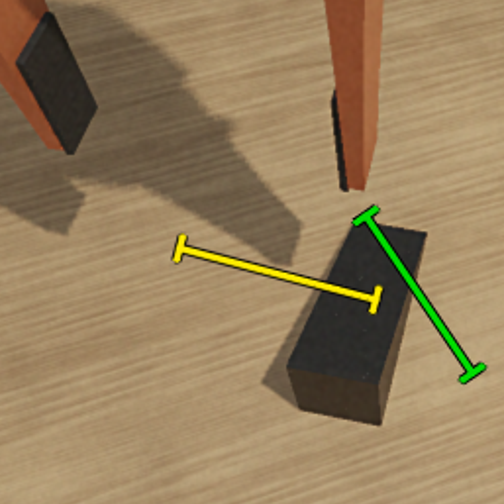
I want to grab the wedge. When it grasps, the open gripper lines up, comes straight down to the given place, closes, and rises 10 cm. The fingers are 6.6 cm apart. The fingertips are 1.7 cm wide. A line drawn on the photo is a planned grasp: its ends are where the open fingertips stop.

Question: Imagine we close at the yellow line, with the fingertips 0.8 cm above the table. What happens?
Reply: A finger hits the wedge on the way in.
